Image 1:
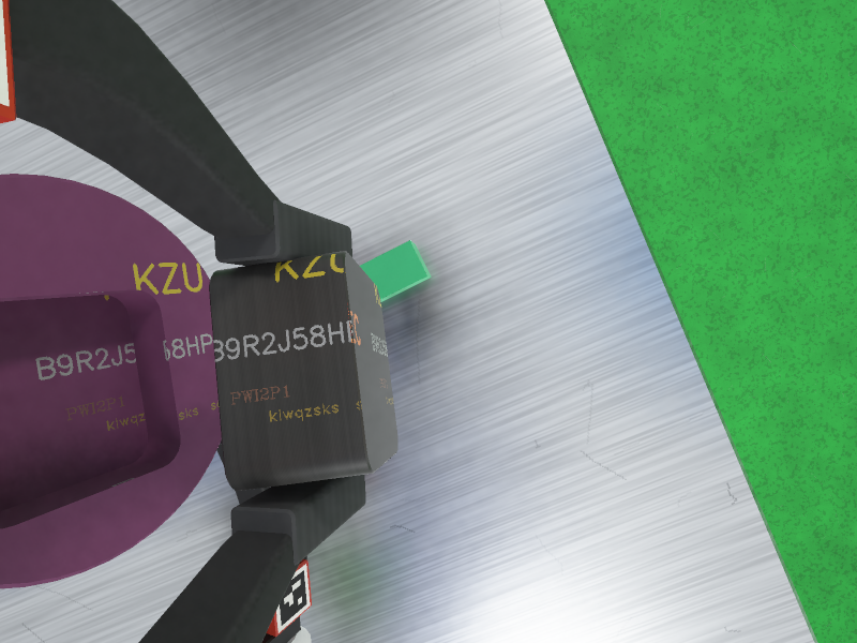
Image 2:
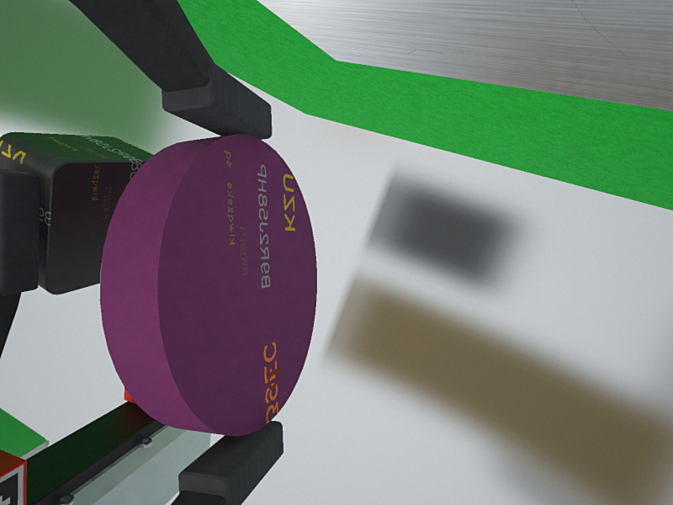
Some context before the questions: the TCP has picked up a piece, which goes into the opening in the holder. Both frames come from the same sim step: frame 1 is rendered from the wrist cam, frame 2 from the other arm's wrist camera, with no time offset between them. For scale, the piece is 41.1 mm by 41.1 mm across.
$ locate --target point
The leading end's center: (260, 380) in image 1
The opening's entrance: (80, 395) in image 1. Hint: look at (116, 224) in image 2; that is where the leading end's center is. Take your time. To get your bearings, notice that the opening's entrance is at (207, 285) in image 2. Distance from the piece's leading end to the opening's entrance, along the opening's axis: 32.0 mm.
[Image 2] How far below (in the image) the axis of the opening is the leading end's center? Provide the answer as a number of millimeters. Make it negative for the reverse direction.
-19

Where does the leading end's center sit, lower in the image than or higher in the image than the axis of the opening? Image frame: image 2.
higher

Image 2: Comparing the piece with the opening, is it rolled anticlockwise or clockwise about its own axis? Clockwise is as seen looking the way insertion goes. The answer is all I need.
clockwise

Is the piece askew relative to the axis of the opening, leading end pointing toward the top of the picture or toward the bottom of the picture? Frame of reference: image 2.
down

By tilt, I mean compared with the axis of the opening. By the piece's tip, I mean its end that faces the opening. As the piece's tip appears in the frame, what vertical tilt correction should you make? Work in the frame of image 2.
Tip tilted up
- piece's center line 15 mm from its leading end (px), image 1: (328, 370)
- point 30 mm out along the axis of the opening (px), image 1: (173, 394)

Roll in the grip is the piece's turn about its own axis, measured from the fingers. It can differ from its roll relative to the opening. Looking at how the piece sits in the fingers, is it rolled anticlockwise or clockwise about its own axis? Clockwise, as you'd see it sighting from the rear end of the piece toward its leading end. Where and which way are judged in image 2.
clockwise
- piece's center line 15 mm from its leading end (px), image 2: (84, 206)
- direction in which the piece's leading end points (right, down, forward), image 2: [0.85, 0.41, -0.32]
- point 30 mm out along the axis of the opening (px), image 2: (127, 285)
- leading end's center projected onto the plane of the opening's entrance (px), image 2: (201, 219)

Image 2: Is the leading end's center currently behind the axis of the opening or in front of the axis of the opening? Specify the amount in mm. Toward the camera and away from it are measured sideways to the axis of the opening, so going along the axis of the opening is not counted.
2 mm in front

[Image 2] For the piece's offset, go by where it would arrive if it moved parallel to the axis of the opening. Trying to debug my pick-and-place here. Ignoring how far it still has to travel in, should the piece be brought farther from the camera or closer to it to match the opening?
Farther

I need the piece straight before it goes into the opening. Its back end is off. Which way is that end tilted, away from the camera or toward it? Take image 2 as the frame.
Away from the camera.
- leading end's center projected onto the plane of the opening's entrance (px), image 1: (164, 382)
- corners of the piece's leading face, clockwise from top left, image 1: (205, 264), (283, 302), (300, 464), (225, 496)

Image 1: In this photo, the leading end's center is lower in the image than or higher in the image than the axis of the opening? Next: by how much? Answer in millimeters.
3 mm higher

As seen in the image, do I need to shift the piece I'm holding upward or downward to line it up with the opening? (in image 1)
downward
